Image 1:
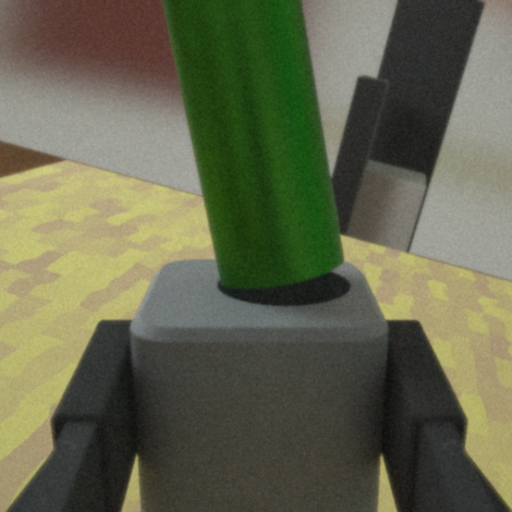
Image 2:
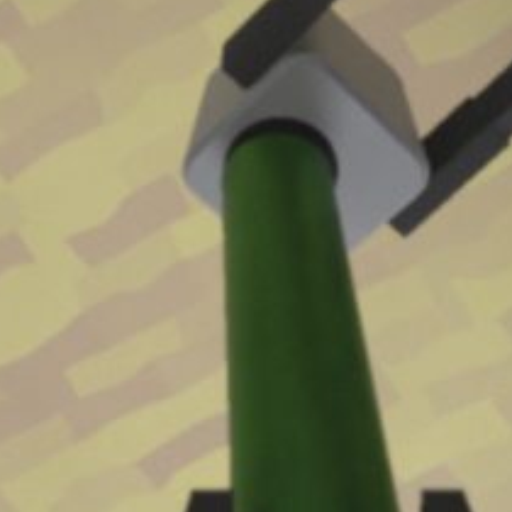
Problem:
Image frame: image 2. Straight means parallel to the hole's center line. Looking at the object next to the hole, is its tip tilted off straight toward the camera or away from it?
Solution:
Its tip is tilted off toward the camera.
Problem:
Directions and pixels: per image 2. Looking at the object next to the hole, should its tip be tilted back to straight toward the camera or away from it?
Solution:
Its tip should be tilted back away from the camera.
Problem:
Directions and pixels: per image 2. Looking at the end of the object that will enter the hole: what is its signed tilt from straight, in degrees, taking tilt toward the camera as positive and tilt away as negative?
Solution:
10°
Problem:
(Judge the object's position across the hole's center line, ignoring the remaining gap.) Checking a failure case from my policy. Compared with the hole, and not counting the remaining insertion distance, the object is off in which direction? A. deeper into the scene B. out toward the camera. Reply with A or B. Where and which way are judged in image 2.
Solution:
A
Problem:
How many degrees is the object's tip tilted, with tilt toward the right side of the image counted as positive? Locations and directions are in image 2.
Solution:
-6°
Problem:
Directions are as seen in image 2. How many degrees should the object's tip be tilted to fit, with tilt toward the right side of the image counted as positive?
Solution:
6°
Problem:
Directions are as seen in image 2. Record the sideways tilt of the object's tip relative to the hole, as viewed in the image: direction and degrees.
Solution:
Left, 6°
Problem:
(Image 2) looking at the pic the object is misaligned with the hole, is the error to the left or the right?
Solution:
to the left
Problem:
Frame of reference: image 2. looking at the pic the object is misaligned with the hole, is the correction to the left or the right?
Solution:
to the right
